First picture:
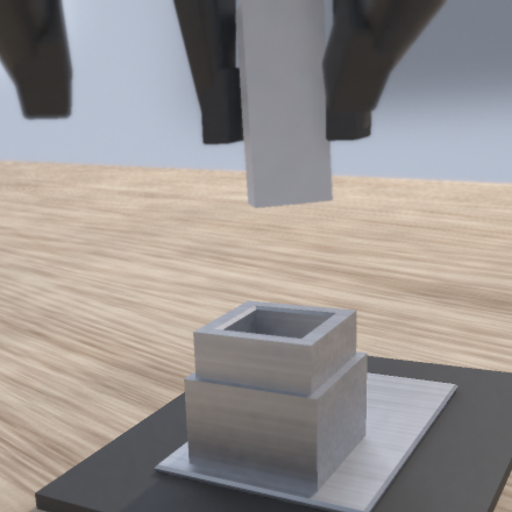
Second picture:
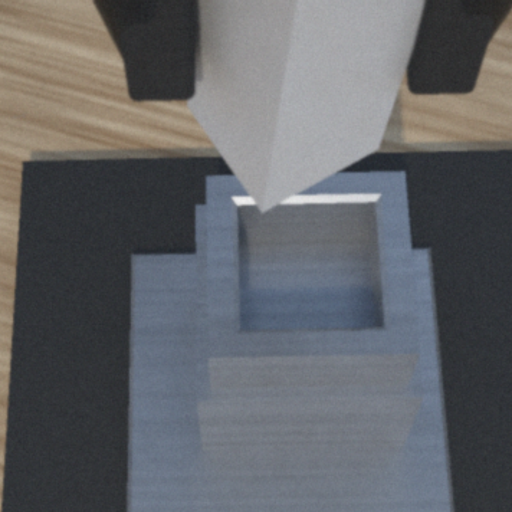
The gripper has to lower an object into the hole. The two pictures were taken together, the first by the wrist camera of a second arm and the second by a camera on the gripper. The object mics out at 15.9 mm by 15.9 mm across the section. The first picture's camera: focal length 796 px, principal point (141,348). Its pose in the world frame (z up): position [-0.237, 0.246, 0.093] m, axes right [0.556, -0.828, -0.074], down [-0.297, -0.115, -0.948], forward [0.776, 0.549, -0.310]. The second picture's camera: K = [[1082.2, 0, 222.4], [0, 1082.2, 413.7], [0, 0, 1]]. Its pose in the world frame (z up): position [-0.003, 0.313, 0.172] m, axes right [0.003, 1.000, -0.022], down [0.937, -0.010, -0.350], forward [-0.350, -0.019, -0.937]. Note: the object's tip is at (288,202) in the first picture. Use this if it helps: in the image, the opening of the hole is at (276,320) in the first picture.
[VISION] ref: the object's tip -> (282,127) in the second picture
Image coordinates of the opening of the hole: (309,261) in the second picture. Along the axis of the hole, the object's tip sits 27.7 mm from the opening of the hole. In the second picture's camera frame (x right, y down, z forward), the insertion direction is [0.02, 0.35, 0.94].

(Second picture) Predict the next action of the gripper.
Tilt the object's tail end 4° left and 3° farther from the camera, pivoting on its bottom. Turn it 32° clockwise, as seen from its tail end. Shift the object 4.7 mm right and 1.9 mm closer to the camera. Then slide it straight in.
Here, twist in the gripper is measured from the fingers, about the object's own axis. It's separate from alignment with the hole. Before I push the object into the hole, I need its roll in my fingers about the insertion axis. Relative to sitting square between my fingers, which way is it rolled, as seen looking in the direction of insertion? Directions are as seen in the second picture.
Counterclockwise
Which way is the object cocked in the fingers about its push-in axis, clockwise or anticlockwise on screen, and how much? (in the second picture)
anticlockwise, 31°
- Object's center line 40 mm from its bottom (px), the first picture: (277,4)
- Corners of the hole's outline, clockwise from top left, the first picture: (219,328), (256,306), (332,313), (299,337)
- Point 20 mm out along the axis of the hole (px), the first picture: (274,235)
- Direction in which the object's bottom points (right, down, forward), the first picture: [0.10, 0.97, 0.23]
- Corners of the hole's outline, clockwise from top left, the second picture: (237,201), (376,198), (385,324), (239,327)
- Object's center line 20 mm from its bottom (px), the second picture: (302,14)
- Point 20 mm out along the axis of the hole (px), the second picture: (318,181)
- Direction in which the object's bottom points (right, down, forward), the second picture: [-0.04, 0.30, 0.95]
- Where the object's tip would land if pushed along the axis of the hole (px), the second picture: (276,247)
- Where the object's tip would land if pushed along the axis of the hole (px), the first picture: (290,325)
